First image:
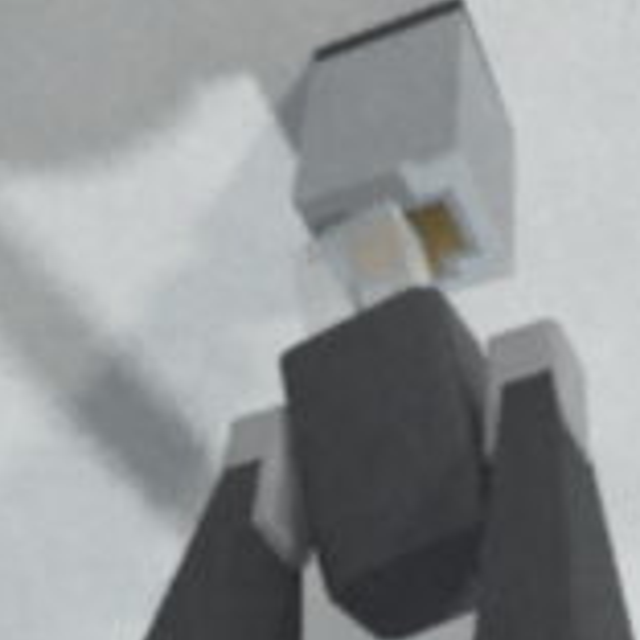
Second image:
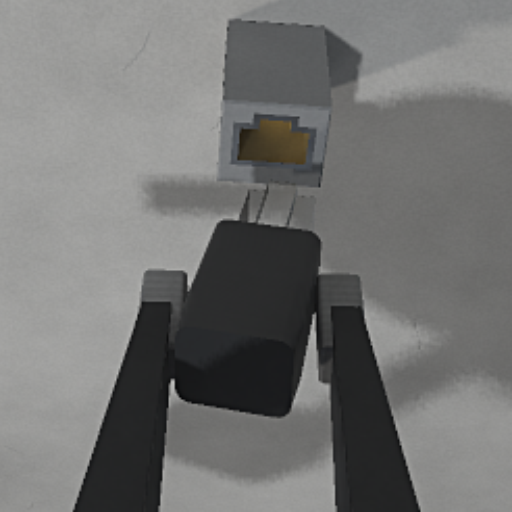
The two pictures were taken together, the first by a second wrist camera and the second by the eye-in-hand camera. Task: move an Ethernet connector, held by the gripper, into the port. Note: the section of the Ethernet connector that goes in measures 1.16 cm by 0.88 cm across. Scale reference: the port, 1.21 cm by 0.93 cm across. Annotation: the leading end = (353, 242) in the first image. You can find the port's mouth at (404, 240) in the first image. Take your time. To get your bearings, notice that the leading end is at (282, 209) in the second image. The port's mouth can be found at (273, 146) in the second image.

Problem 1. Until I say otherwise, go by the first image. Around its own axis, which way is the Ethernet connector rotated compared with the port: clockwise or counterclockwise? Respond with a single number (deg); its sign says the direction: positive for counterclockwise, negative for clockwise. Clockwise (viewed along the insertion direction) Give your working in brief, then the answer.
Across its leading end, its midline runs from (304, 267) to (404, 216)
Matched to the port, that would run from (302, 265) to (405, 218)
So it's rolled about 4° counterclockwise
=> 4

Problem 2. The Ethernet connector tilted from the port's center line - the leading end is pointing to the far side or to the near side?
near side

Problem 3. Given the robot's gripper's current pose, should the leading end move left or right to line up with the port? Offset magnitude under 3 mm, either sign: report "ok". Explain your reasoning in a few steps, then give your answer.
Leading end at (353, 242), port at (404, 240)
Gap along the axis ≈ 7.8 mm
Pushed straight in, it lands at (359, 194)
Its miss has a component of 50.1 px left
Scale that way ≈ 9.39 px/mm
Offset = 50.1 / 9.39 = 5.3 mm
=> right

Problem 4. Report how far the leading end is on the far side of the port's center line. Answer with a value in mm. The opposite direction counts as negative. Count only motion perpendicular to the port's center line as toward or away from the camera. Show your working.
The first image: leading end at (353, 242), port at (404, 240)
The second image: leading end at (282, 209), port at (273, 146)
Let g be the gap along the axis, d the offset away from the first image's camera, and s the offset to the right in the first image
s ≈ -5.3 mm
In the first image it looks 0.6 mm out along the axis: 0.63 g + 0.78 d + 0.02 s = 0.6
In the second image it looks 10.7 mm out along the axis: 0.63 g - 0.65 d - 0.43 s = 10.7
Solving: g = 7.8 mm, d = -5.4 mm
=> -5.4

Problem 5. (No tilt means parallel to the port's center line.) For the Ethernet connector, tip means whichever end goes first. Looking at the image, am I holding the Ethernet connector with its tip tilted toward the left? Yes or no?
Yes

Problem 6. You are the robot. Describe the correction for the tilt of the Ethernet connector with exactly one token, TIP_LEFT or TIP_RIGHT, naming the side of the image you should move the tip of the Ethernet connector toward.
TIP_RIGHT
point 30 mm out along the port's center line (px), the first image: (388, 446)
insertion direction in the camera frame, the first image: [0.08, -0.76, 0.64]
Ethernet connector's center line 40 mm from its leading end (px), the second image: (234, 367)
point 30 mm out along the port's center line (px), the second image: (274, 275)
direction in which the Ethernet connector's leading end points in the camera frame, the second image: [0.20, -0.34, 0.92]
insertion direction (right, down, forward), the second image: [0.02, -0.52, 0.86]
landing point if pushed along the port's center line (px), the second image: (281, 178)

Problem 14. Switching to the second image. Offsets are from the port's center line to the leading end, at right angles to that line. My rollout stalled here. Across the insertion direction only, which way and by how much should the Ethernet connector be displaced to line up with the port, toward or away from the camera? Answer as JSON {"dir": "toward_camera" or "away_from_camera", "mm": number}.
{"dir": "toward_camera", "mm": 7.5}

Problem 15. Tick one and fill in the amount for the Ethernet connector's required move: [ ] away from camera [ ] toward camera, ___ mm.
Toward camera, 7.5 mm
